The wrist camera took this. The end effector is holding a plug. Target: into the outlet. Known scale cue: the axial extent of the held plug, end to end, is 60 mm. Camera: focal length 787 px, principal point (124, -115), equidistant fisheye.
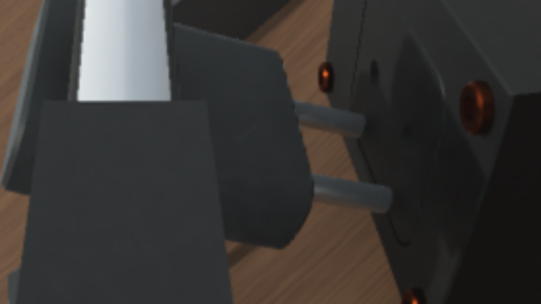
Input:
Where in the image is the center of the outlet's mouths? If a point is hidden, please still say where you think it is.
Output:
(389, 106)
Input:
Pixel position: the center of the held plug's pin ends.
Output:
(374, 161)
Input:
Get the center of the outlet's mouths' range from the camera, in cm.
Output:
13.1 cm
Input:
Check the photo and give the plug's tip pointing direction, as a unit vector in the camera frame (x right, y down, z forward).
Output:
[0.95, 0.29, 0.10]
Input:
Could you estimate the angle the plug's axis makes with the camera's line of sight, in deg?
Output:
62°
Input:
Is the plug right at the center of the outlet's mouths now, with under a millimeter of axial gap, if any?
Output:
yes
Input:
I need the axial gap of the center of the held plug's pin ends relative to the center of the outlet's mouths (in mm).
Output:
0.8 mm
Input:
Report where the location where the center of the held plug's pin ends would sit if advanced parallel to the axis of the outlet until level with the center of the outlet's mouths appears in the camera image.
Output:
(378, 161)
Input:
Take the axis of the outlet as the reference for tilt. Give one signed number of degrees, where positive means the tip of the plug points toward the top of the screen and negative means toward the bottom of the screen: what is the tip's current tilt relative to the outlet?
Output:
-14
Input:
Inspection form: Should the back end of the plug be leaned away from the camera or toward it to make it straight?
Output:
The back end should be leaned 11° away from the camera.
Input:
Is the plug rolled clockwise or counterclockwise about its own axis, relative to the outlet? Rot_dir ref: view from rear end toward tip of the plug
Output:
clockwise
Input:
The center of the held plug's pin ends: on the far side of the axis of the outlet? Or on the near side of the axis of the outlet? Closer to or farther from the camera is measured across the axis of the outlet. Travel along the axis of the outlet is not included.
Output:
far side
